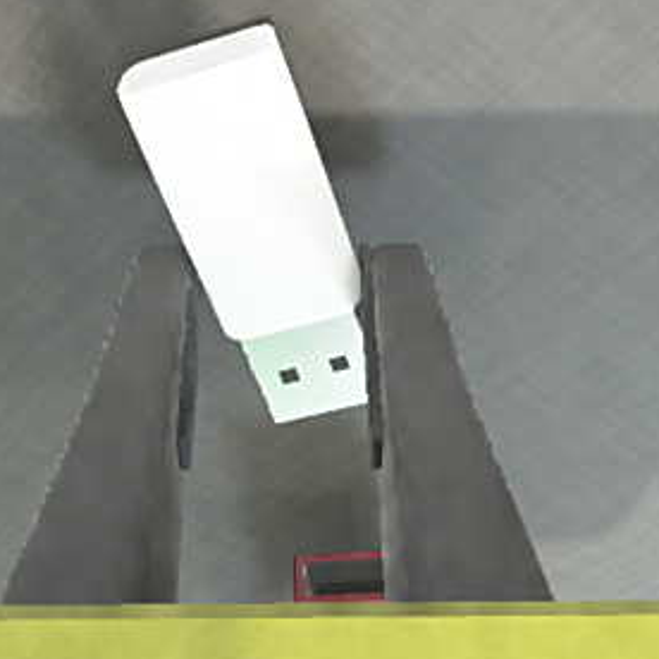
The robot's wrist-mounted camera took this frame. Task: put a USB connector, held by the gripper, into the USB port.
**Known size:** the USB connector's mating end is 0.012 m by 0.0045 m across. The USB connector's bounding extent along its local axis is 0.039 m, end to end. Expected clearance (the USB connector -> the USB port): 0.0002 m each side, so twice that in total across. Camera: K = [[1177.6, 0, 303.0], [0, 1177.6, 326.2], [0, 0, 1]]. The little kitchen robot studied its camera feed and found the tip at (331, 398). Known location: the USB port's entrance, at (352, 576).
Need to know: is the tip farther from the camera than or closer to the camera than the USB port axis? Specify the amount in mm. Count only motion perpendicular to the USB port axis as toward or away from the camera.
0.0 mm
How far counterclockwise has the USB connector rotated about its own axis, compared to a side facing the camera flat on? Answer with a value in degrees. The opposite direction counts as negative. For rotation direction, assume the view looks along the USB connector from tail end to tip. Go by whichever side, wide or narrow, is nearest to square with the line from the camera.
-14
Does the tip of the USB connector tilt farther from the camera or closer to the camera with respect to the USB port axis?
Closer
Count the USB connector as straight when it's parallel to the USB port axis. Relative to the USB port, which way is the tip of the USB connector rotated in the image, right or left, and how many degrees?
Right, 12 degrees
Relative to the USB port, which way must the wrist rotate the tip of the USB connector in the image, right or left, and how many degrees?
Left, 12 degrees
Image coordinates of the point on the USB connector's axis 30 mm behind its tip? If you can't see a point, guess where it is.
(232, 151)
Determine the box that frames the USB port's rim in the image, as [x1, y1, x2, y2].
[303, 557, 403, 596]
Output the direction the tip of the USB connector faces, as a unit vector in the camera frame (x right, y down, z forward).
[0.31, 0.78, 0.54]
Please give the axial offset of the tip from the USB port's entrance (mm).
34.4 mm
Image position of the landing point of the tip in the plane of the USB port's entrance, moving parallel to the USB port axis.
(352, 576)
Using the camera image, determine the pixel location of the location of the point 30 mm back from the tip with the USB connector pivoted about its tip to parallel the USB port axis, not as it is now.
(305, 173)
